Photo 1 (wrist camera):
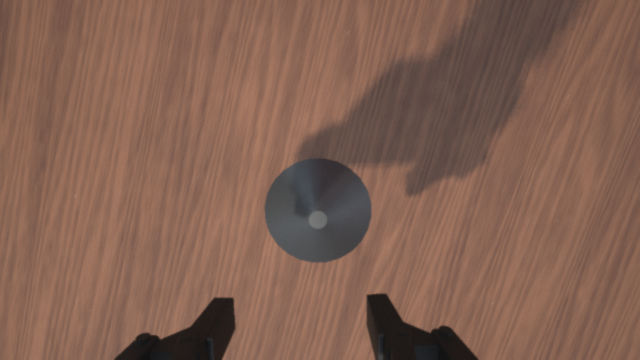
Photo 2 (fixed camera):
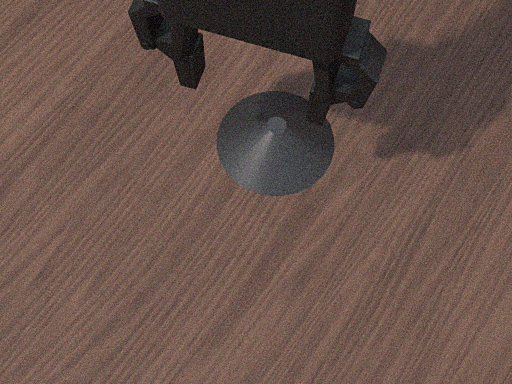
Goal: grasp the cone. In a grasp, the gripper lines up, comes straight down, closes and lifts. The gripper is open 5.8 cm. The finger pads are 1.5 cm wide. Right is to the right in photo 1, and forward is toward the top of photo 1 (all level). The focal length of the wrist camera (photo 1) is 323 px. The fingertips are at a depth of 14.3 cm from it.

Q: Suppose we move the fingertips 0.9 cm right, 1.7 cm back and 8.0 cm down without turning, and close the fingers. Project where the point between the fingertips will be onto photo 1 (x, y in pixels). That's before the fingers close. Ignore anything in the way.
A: [320, 271]

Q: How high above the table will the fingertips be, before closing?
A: 1.0 cm

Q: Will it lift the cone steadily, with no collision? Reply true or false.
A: false

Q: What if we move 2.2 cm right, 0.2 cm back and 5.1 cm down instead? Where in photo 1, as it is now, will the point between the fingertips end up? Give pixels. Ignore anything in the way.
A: [341, 267]

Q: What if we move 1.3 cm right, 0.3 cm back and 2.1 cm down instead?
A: [328, 294]
